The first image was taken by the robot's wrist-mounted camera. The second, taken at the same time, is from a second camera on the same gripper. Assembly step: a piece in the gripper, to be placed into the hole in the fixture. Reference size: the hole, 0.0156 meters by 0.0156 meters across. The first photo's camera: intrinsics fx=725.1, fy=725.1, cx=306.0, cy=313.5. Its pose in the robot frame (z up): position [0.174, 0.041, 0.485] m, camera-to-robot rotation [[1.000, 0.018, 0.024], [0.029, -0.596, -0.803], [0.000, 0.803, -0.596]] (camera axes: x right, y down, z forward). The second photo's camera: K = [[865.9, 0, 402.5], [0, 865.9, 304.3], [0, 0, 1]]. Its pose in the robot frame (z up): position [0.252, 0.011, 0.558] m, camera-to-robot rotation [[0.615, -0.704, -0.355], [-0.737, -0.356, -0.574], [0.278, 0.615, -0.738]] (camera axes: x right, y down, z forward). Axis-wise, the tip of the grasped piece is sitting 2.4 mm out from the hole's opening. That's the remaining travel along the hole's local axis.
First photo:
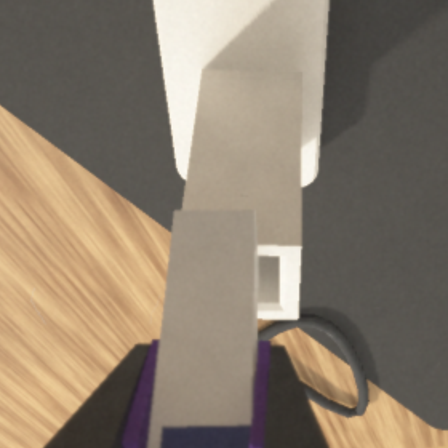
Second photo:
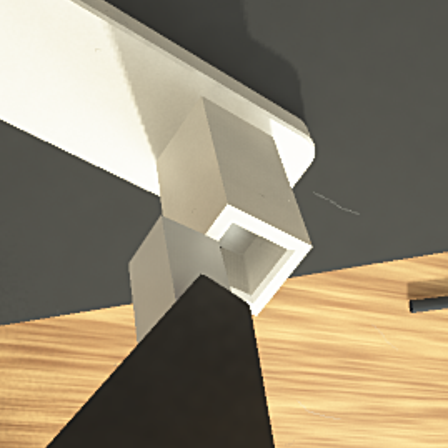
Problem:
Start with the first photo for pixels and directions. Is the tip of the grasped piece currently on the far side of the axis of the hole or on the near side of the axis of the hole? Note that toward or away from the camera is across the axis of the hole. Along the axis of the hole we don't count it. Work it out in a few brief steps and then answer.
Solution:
The first photo: tip at (218, 237), hole at (241, 284)
The second photo: tip at (173, 252), hole at (242, 263)
Let g be the gap along the axis, d the offset away from the first photo's camera, and s the offset to the right in the first photo
s ≈ -5.2 mm
In the first photo it looks -8.2 mm out along the axis: 0.78 g + 0.63 d + 0.01 s = -8.2
In the second photo it looks -14.2 mm across the axis (right is positive): 0.64 d + 0.77 s = -14.2
Solving: g = 2.4 mm, d = -15.9 mm
So: near side

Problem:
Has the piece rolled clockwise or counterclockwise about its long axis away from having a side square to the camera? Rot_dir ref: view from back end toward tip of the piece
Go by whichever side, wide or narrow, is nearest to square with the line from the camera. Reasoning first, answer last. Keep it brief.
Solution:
Across its tip, its midline runs from (179, 237) to (257, 237)
Square to the camera, that would run from (178, 234) to (256, 240)
So it's rolled about 7° counterclockwise
So: counterclockwise

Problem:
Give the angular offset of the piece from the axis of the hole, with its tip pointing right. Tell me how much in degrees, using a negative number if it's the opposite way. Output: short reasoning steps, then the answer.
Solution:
Tip at (218, 237)
30 mm back along its center line: (209, 377)
If it were straight, that would be at (204, 377)
The difference has a component of 5.4 px right
At about 6.36 px/mm, that's 5.4 / 6.36 = 0.8 mm
Its back end leans asin(0.8 / 30) = 2° that way, so its tip points left
So: -2

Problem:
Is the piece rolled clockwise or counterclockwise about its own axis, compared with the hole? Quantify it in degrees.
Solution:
counterclockwise, 1°
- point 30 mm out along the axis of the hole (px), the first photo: (232, 414)
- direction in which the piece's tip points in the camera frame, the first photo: [-0.03, -0.80, 0.59]
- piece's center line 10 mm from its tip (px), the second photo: (178, 277)
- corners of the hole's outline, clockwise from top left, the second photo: (233, 224), (288, 252), (252, 298), (196, 274)
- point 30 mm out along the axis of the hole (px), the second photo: (263, 346)
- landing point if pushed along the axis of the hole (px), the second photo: (172, 246)
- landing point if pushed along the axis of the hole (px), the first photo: (219, 227)
